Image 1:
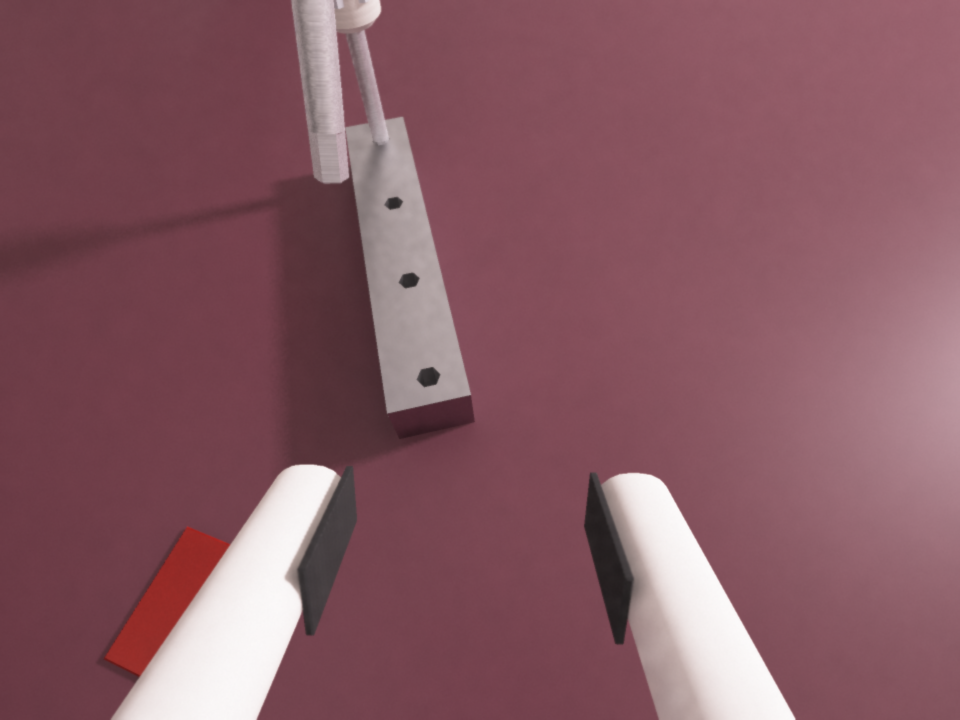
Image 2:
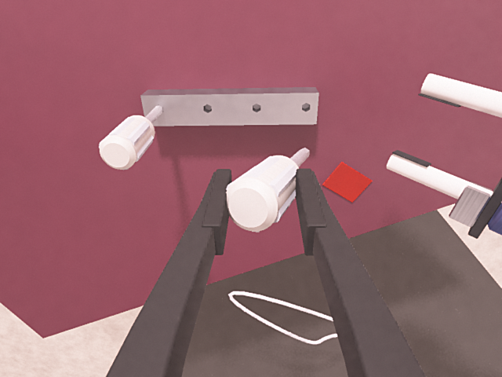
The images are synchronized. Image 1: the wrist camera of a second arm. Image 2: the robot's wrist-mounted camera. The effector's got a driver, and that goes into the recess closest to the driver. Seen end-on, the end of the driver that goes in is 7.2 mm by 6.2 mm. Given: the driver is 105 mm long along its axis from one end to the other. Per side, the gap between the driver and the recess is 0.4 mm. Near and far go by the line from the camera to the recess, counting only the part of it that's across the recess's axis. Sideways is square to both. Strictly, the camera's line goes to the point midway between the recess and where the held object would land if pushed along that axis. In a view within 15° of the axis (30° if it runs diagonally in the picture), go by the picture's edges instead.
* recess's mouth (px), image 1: (428, 376)
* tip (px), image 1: (331, 179)
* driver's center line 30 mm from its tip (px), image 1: (313, 9)
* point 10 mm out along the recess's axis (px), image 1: (424, 361)
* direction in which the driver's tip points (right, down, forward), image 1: [-0.07, 0.78, 0.62]
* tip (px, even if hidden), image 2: (304, 152)
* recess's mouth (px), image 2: (306, 107)
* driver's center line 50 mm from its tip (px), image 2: (285, 171)
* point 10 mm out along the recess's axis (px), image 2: (307, 110)
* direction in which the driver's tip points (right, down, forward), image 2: [0.36, -0.30, 0.89]
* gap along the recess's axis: 0.074 m
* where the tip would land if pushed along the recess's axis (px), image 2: (295, 117)
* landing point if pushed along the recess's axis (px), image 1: (397, 361)
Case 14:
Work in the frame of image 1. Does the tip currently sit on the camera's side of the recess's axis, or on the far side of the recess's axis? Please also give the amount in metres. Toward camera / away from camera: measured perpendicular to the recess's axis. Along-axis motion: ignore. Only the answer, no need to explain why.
far side, 0.010 m
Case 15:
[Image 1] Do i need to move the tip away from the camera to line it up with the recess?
no
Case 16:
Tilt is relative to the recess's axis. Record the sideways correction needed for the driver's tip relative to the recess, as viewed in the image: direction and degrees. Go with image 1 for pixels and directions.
Right, 13°
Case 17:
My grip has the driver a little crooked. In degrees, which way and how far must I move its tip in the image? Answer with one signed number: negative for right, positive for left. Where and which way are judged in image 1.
-13°
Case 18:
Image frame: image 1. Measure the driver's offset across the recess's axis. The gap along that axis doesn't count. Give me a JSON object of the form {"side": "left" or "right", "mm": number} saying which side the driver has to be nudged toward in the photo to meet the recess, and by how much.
{"side": "right", "mm": 8}
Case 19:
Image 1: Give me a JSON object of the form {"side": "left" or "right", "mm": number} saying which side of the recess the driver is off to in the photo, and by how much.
{"side": "left", "mm": 8}
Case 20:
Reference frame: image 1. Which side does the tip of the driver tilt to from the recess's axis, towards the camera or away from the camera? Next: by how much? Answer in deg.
towards, 18°
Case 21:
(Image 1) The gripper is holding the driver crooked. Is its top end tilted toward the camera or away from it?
away
